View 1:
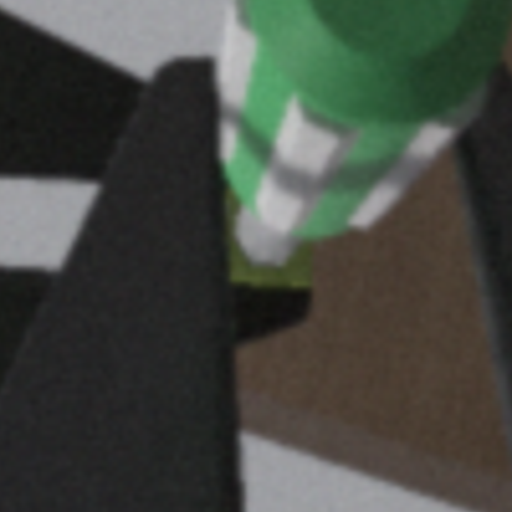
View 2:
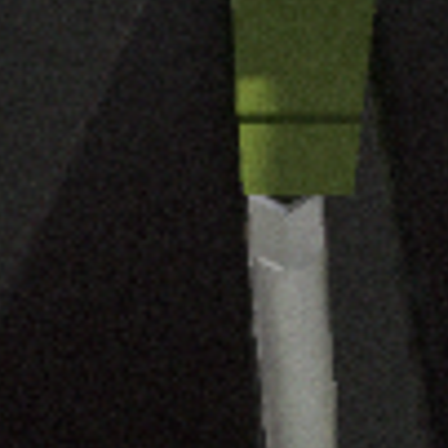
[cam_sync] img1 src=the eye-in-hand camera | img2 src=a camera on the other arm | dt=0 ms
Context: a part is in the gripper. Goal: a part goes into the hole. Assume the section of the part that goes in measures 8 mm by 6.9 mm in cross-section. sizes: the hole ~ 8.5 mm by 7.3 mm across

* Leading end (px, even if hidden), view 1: (266, 235)
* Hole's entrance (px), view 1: (266, 236)
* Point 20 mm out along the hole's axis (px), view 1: (266, 234)
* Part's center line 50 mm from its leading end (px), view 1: (290, 182)
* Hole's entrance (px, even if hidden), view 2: (284, 136)
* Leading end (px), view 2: (282, 172)
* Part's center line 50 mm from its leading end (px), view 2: (300, 429)
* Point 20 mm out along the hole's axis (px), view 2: (274, 263)
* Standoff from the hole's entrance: 5 mm
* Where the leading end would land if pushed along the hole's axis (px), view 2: (285, 136)
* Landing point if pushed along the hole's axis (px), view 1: (266, 235)

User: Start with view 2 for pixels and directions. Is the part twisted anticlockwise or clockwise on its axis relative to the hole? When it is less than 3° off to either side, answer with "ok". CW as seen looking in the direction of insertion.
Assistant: ok

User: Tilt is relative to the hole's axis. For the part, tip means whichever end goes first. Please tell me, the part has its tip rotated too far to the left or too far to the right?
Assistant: Too far to the left.

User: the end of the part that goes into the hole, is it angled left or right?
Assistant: left

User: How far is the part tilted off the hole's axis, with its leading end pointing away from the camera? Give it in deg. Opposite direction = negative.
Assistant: -3
